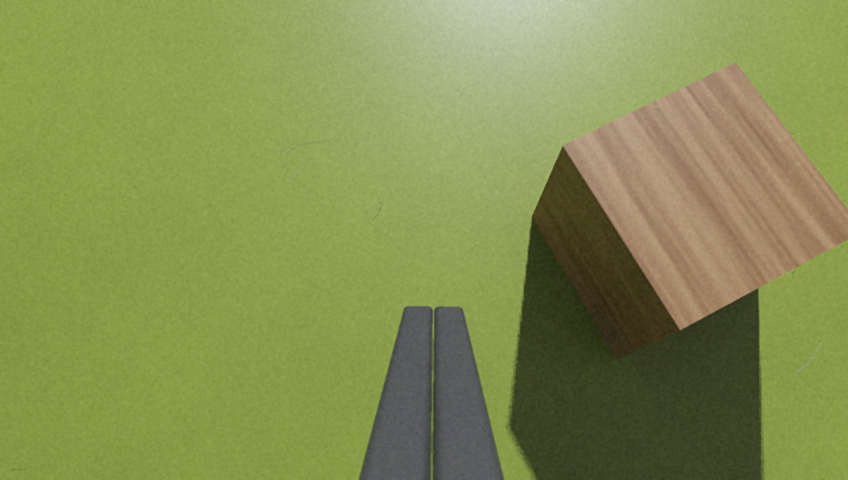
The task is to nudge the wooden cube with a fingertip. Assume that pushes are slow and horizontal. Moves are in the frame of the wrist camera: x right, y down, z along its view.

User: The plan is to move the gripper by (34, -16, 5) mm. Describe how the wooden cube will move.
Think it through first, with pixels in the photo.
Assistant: The push goes from (433, 341) to (620, 246).
In the photo, it goes mostly right.
The center of mass is at (671, 222). Projected to the push's height, it's at (677, 217).
The push's line passes through the center of mass.
Pushing right, through the center of mass, slides it with almost no turn.
Answer: It slides along with almost no turn.

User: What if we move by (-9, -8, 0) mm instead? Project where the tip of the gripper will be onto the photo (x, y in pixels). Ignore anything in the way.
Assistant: (383, 297)
